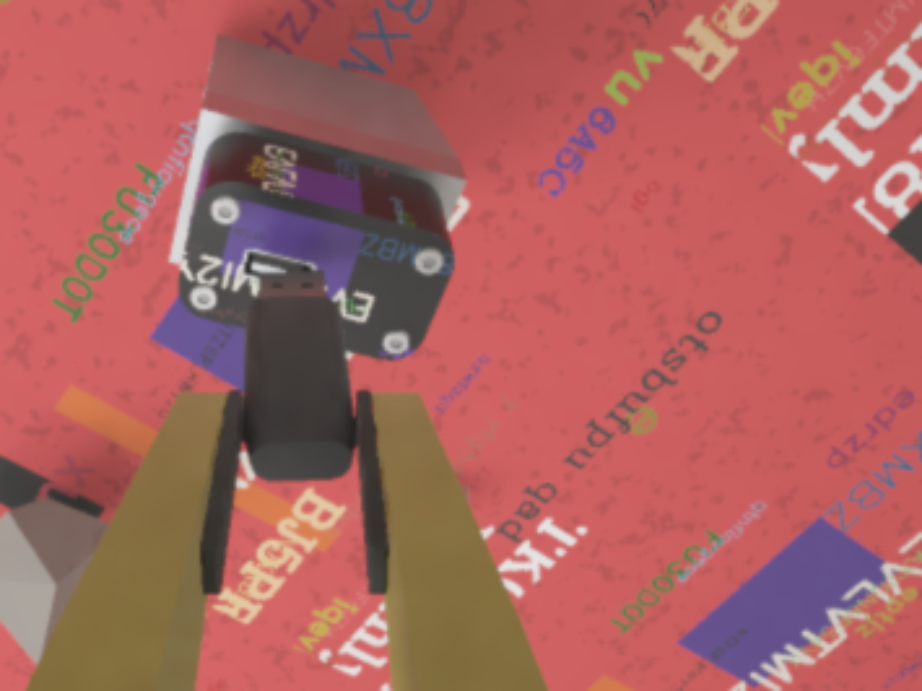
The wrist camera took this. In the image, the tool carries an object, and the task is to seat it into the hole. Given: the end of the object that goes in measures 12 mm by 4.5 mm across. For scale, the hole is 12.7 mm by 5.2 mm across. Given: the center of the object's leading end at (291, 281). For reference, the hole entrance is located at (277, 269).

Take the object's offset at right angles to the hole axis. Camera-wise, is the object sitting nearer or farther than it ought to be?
nearer

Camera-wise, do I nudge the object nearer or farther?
farther

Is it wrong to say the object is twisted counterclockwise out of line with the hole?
No

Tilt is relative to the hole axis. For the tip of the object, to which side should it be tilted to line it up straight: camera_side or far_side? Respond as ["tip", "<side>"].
["tip", "camera_side"]

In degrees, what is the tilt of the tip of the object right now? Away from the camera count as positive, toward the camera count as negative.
+2°

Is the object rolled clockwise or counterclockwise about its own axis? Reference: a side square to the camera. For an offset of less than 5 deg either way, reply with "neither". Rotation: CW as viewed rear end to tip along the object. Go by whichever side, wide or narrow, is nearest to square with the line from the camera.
neither

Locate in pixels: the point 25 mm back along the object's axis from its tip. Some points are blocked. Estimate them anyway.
(295, 356)

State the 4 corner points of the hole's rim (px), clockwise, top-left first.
(248, 250), (314, 266), (306, 289), (241, 273)

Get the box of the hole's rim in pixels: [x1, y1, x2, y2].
[241, 250, 314, 289]

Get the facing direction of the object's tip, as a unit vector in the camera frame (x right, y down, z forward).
[-0.05, -0.60, 0.80]

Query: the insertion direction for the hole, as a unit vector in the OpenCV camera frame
[-0.01, -0.63, 0.78]

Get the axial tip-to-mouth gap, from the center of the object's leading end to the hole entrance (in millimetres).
7.2 mm

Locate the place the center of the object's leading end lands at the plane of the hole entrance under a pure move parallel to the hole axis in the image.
(291, 262)
